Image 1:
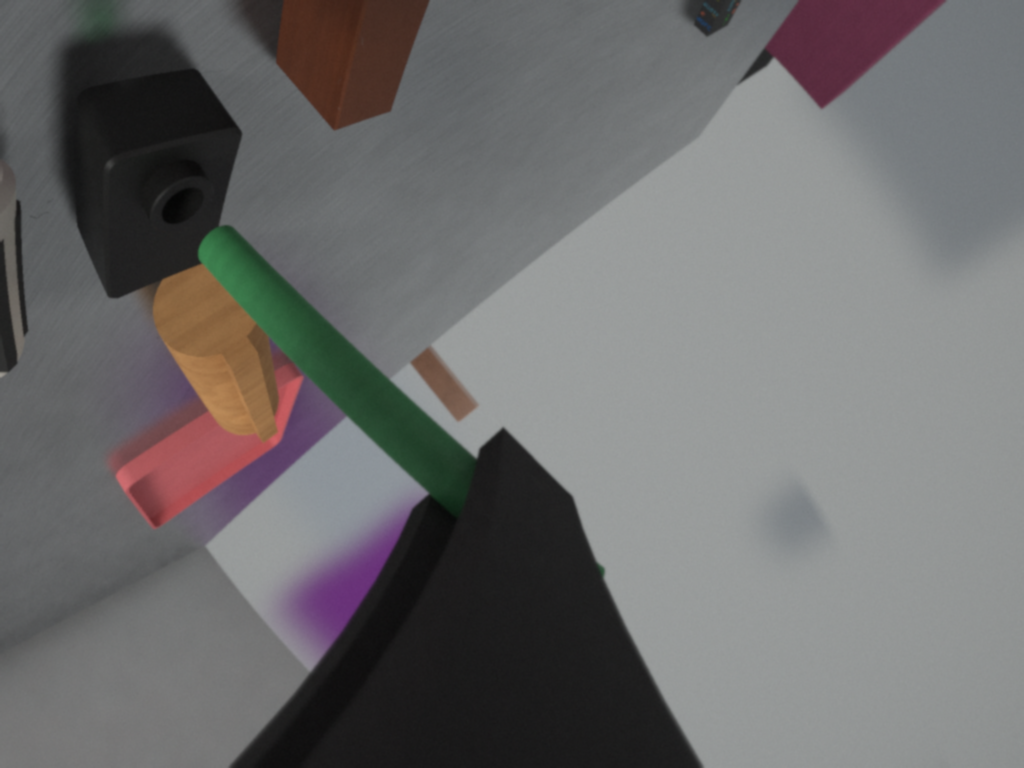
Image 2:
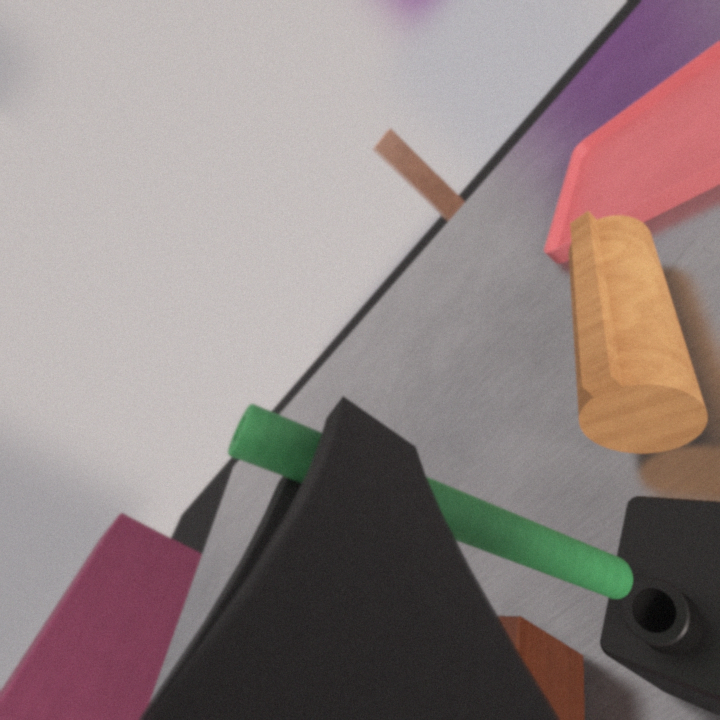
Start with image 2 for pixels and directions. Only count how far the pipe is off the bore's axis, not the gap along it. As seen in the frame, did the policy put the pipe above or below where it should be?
Above
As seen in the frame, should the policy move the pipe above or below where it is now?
Below
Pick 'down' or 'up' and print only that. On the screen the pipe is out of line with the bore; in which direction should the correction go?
down
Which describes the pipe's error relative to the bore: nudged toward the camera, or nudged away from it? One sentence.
It's nudged away from the camera.
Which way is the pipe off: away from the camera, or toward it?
away
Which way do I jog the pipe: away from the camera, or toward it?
toward
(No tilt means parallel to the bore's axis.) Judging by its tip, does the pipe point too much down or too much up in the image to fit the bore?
up
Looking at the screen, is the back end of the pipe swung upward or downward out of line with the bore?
downward
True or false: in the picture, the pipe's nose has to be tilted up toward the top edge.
False
